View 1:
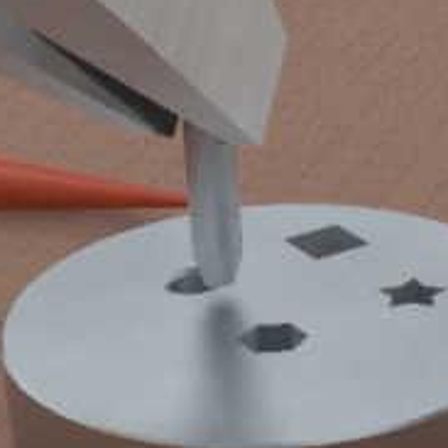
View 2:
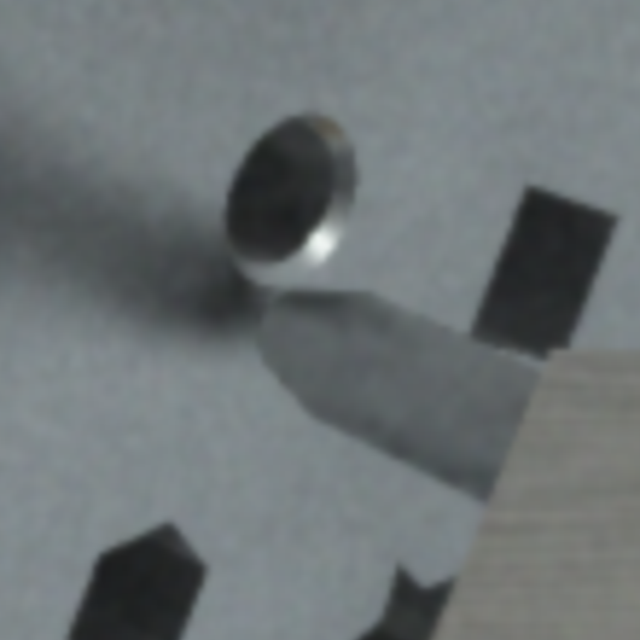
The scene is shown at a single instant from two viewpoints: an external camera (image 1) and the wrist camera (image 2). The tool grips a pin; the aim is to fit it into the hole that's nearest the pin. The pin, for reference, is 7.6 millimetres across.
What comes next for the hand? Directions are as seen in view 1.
Move the pin 4 mm to the left and 5 mm away from the viewer. Then guide it straight in.
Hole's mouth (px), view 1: (193, 280)
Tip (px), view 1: (219, 280)
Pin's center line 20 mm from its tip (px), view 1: (210, 156)
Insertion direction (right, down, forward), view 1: [0.04, 0.93, 0.37]
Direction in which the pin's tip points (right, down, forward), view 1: [0.04, 0.93, 0.37]
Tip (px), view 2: (289, 329)
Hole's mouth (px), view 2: (291, 200)
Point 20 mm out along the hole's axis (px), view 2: (562, 321)
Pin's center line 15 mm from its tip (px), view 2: (488, 425)
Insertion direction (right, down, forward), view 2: [-0.79, -0.36, 0.50]
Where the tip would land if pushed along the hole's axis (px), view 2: (262, 316)
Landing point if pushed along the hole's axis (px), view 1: (220, 293)
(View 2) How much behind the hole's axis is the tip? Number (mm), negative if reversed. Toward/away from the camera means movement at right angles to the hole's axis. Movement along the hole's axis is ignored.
+2
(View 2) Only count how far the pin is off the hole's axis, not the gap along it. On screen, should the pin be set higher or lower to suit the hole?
higher
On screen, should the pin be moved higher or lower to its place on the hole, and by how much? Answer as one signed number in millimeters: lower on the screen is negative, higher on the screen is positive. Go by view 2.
+6 mm
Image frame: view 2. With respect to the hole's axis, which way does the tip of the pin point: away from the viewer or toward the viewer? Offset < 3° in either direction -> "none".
none
